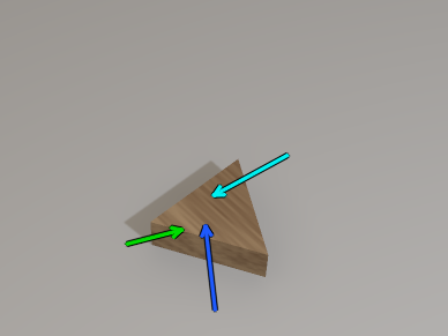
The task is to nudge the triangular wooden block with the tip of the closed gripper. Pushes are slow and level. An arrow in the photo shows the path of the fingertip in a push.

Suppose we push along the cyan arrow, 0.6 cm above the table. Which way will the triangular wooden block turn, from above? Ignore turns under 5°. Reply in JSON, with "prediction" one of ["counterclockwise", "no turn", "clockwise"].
{"prediction": "counterclockwise"}
